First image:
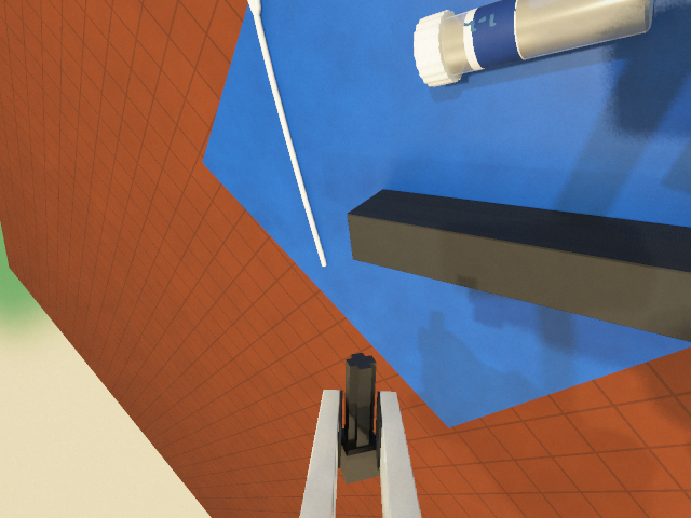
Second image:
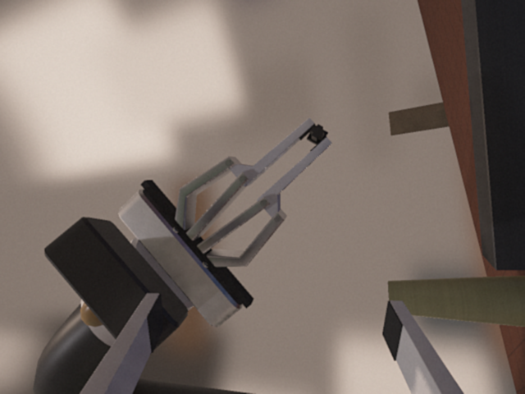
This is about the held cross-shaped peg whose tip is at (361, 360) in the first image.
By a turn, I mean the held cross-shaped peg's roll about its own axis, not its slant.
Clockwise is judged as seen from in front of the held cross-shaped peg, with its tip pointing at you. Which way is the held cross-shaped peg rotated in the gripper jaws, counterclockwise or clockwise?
Counterclockwise
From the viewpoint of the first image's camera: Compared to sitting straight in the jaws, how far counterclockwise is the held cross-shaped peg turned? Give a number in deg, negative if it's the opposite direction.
19
